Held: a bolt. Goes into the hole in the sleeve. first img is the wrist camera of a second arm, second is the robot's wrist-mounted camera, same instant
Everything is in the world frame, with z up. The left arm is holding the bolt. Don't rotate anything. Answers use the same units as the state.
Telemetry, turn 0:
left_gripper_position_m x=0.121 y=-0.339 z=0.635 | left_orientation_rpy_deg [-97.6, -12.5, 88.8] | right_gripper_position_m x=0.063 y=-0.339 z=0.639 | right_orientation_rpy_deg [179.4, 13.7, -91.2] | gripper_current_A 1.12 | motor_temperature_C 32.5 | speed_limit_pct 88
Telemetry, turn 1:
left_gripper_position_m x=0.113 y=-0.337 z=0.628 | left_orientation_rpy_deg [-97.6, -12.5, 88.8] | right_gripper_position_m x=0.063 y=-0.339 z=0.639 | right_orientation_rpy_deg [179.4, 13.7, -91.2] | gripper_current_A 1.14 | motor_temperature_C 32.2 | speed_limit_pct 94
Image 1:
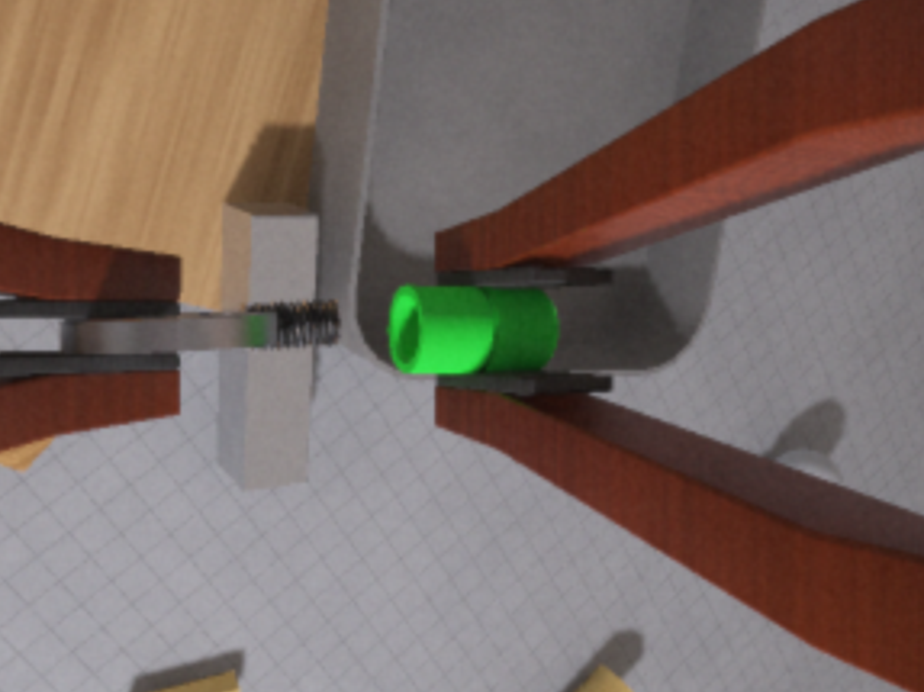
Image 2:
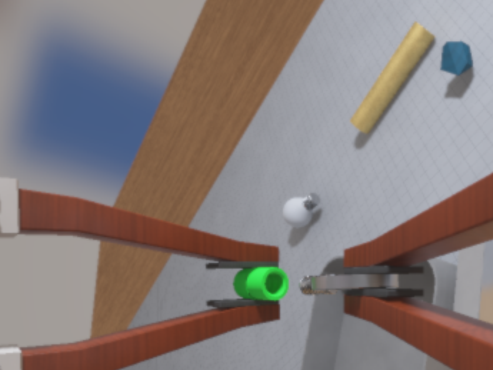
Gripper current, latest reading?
1.14 A

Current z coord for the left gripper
0.628 m
